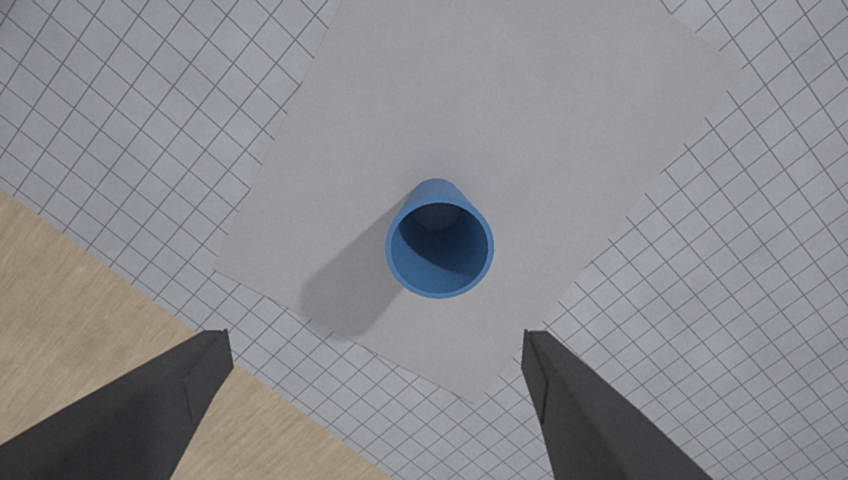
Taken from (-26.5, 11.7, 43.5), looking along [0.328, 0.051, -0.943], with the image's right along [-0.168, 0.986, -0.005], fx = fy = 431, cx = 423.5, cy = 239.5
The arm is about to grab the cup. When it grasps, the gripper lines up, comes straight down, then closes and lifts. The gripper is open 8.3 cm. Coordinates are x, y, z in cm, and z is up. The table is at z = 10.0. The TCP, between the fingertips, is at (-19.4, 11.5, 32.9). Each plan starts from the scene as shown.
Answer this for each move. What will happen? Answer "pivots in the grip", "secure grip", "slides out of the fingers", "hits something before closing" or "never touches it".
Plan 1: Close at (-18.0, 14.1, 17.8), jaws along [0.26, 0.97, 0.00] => secure grip
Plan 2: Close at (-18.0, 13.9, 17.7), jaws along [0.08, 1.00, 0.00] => secure grip
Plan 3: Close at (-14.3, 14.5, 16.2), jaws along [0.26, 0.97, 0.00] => slides out of the fingers
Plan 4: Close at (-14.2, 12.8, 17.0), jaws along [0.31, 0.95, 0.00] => slides out of the fingers
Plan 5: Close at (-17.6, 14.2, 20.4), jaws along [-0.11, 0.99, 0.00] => never touches it
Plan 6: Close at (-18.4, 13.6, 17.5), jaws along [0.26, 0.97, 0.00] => secure grip
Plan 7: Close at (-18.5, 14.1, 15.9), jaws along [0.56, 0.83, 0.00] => secure grip
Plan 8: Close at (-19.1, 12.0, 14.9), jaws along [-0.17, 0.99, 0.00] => hits something before closing
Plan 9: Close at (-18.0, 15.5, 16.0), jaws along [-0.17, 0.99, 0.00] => hits something before closing
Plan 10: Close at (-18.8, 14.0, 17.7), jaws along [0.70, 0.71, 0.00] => secure grip
